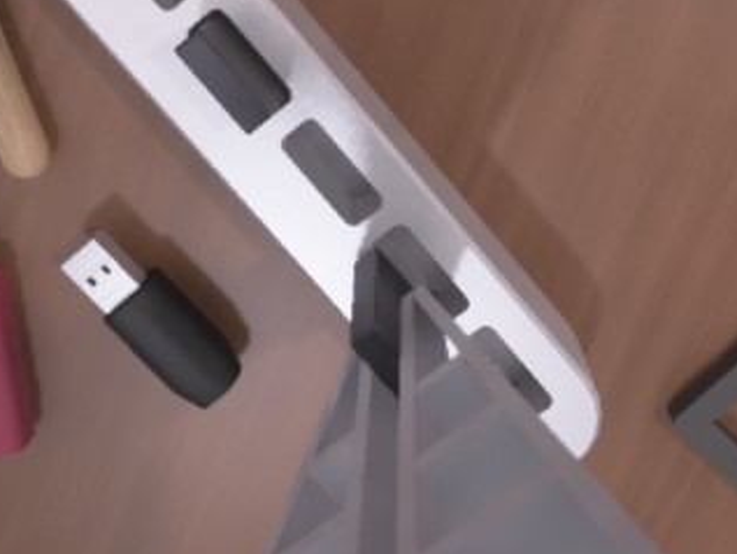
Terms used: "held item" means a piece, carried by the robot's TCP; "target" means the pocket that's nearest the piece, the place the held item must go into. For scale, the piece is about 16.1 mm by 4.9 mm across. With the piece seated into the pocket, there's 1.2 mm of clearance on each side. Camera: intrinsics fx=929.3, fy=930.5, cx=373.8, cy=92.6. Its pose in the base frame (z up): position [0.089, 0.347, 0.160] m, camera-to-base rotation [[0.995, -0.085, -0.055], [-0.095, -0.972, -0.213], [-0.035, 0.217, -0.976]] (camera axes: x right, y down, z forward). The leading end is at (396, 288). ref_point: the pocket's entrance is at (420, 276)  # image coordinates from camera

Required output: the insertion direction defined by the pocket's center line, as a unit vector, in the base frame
[0.00, 0.00, -1.00]
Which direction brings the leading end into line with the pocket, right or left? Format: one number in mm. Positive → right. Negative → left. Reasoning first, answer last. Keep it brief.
Leading end at (396, 288), pocket at (420, 276)
Gap along the axis ≈ 0.5 mm
Pushed straight in, it lands at (396, 287)
Its miss has a component of 24.1 px left
Scale that way ≈ 6.21 px/mm
Offset = 24.1 / 6.21 = 3.9 mm
=> 3.9
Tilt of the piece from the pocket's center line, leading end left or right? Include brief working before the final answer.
Leading end at (396, 288)
20 mm back along its center line: (399, 352)
If it were straight, that would be at (394, 349)
The difference has a component of 4.7 px right
At about 7.15 px/mm, that's 4.7 / 7.15 = 0.7 mm
Its back end leans asin(0.7 / 20) = 2° that way, so its leading end points left
=> Left
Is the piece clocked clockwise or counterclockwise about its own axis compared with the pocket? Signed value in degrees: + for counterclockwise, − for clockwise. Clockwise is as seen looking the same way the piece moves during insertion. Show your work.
Across its leading end, its midline runs from (387, 295) to (405, 281)
Matched to the pocket, that would run from (387, 295) to (405, 281)
So it's rolled about 0°
=> 0
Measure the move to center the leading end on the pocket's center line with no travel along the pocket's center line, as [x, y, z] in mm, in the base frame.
[4.0, 1.6, 0.0]
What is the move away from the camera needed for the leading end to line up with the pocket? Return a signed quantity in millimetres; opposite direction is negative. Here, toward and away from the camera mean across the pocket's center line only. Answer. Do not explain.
-2.0
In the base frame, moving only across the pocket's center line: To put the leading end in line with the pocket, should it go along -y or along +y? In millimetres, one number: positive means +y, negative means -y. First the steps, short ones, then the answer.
Move right ≈ 3.9 mm, along [1.00, -0.09, 0.00]
Move farther from the camera ≈ -2.0 mm, along [-0.09, -1.00, 0.00]
y: 3.9 × -0.09 + -2.0 × -1.0 = 1.6 mm
=> 1.6
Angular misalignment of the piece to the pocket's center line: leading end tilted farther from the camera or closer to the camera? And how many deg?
Closer, 1°
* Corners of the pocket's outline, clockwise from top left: (365, 247), (401, 220), (474, 305), (438, 331)
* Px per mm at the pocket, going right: 6.2
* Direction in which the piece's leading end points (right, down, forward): [0.00, -0.24, 0.97]
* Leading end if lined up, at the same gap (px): (420, 277)
